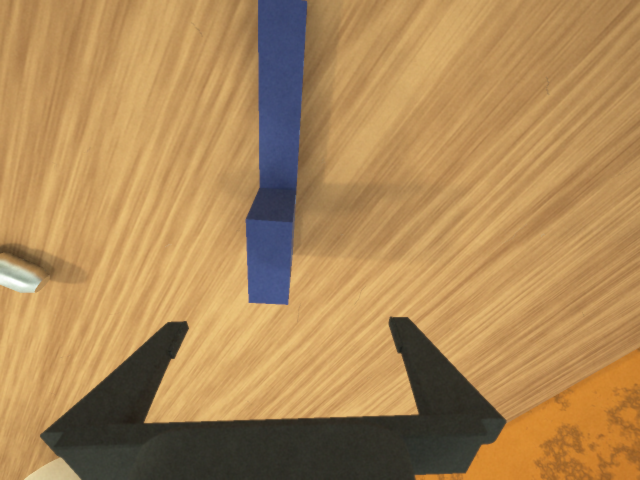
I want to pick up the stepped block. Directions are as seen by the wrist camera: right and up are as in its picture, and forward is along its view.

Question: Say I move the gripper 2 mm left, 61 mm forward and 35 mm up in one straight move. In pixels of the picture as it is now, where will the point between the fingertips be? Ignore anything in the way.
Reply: (295, 240)

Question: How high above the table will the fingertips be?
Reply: 37 mm

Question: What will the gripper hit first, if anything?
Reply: Nothing

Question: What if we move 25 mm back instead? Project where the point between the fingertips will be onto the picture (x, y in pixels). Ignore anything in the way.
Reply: (281, 343)

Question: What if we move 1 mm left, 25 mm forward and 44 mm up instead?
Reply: (292, 223)

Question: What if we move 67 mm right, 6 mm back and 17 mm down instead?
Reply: (449, 367)

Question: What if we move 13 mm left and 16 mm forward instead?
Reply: (266, 312)

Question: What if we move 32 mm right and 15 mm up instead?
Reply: (362, 288)

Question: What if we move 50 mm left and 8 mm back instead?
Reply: (164, 327)

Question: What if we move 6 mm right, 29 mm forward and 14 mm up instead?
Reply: (306, 281)

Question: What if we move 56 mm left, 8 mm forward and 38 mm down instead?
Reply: (170, 398)
